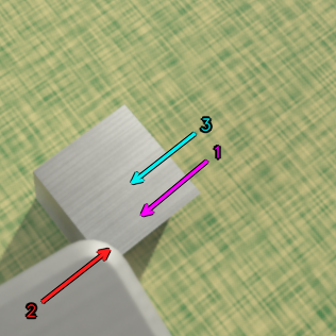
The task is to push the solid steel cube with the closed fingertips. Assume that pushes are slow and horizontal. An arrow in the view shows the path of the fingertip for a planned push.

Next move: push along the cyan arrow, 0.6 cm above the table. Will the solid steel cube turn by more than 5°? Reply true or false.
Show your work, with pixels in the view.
The push goes from (194, 134) to (132, 182).
In the view, it goes mostly left.
The center of mass is at (109, 195). Projected to the push's height, it's at (105, 203).
The push's line passes through the center of mass.
Pushing left, through the center of mass, slides it with almost no turn.
Answer: false
